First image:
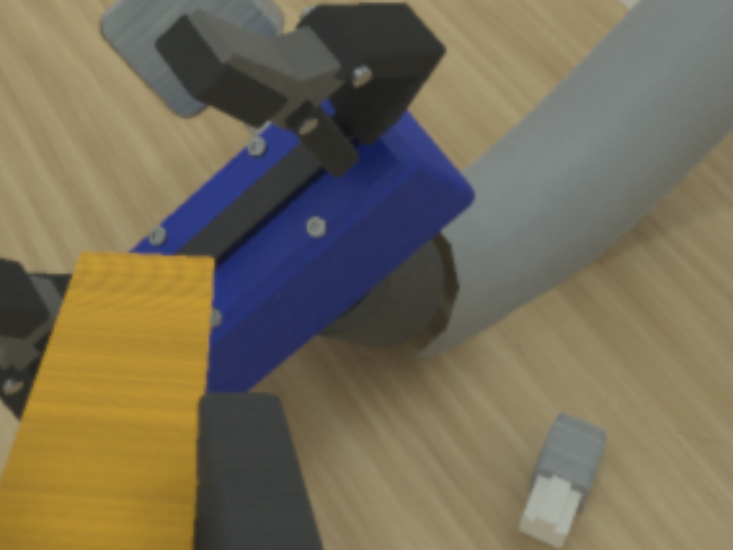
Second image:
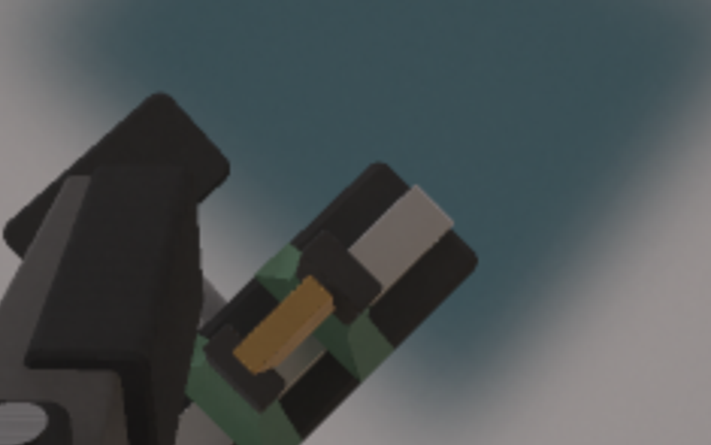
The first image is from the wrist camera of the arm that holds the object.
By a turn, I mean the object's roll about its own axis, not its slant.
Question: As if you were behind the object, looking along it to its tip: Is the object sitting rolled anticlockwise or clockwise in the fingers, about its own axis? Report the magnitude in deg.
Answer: 0 degrees
